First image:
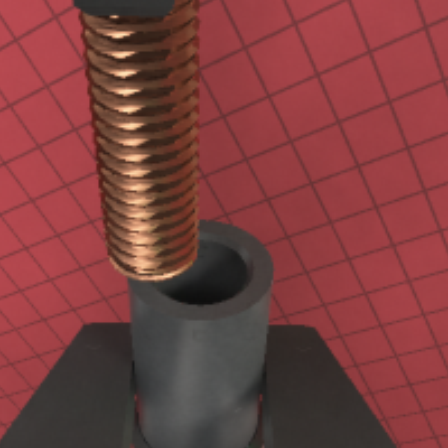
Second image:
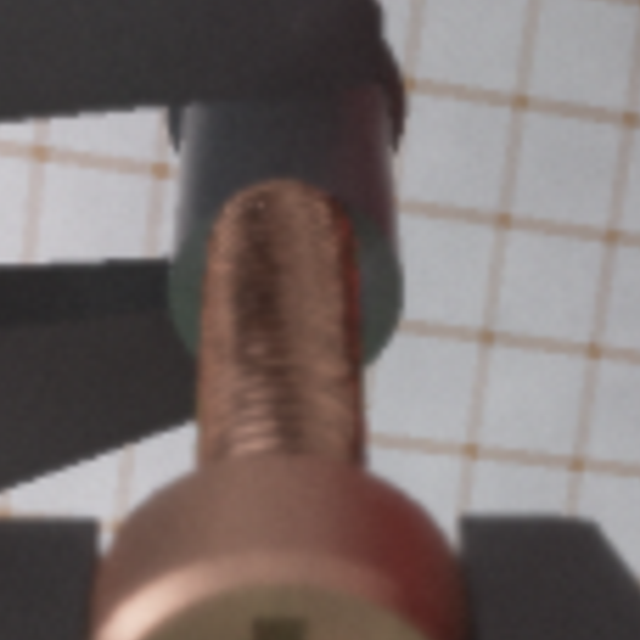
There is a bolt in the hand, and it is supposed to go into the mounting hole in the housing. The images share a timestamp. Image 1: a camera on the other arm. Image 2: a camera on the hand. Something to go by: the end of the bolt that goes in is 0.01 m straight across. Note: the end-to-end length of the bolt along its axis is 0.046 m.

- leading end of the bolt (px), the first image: (152, 252)
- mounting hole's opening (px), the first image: (200, 267)
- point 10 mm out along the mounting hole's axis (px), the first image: (201, 192)
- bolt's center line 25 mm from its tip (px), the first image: (140, 21)
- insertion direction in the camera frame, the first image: [-0.01, 0.63, 0.77]
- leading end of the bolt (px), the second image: (282, 245)
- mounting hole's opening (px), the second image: (286, 296)
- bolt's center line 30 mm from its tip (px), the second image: (280, 516)
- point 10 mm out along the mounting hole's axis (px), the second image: (287, 375)
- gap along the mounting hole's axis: 2.3 mm
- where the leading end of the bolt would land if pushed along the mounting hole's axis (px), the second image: (282, 229)
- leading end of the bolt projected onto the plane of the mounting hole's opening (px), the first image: (153, 268)
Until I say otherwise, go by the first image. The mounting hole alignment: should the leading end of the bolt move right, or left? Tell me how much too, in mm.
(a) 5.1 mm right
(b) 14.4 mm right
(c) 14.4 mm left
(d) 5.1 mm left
a
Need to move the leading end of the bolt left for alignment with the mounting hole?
no
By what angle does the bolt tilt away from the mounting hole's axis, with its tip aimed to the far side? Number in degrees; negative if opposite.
0
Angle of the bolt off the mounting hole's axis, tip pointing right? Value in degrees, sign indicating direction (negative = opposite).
0
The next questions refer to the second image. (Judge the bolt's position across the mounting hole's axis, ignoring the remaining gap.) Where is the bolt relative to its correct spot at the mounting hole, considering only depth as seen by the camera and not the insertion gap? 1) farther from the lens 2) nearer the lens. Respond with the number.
2
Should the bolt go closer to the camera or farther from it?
Farther
